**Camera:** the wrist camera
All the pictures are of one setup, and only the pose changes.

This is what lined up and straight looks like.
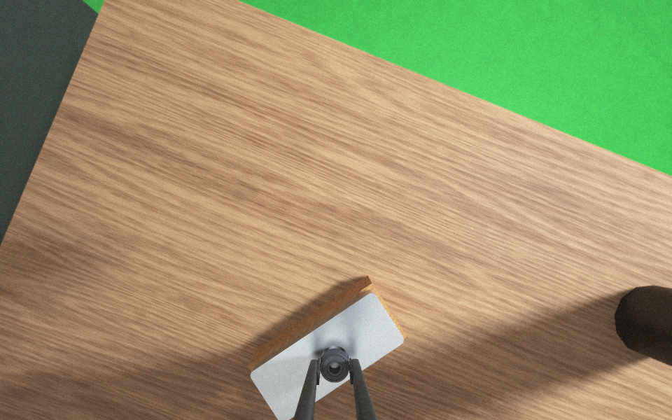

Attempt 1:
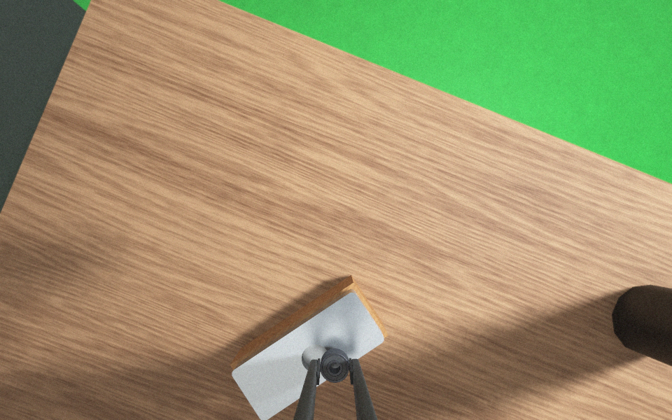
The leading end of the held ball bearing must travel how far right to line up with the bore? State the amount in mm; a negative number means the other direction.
-15
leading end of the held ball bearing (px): [334, 362]

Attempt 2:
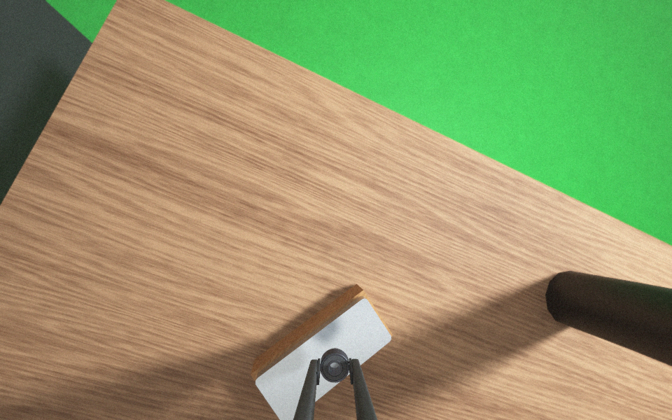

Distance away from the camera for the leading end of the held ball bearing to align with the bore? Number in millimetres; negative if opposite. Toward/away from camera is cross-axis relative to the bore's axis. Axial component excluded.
13
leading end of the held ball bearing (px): [334, 362]

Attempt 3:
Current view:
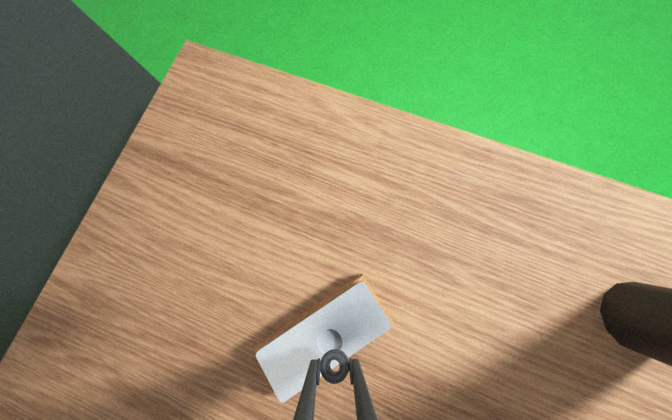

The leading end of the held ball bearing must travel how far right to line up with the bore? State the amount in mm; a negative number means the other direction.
-8

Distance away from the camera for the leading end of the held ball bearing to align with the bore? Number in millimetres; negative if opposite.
-6
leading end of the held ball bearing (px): [335, 365]

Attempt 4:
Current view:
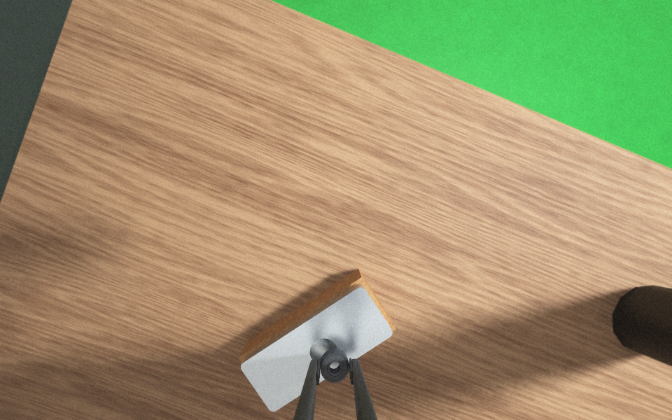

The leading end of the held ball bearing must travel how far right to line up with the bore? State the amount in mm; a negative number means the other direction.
-8

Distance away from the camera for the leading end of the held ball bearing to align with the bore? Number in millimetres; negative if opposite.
-4
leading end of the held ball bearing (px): [334, 363]
